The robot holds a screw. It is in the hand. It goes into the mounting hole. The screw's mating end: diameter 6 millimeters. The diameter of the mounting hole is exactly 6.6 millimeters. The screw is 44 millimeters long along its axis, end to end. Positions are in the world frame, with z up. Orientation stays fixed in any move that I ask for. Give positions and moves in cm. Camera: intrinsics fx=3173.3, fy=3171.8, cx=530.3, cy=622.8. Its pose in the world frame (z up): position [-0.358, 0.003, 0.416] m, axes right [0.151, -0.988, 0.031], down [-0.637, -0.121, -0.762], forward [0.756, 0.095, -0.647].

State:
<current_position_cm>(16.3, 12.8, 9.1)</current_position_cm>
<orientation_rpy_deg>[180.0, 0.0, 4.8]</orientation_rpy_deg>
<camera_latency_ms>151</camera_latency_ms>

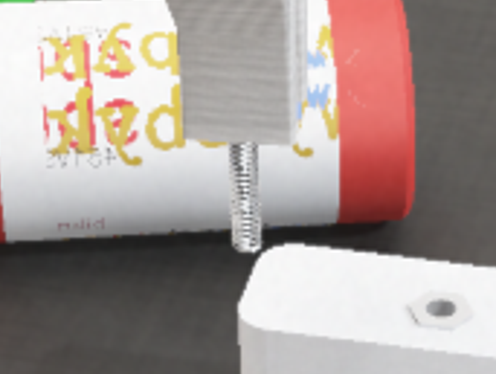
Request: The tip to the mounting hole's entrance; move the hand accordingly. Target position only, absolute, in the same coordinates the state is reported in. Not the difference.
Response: (17.2, 9.0, 7.5)
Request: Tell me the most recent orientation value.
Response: [180.0, 0.0, 4.8]
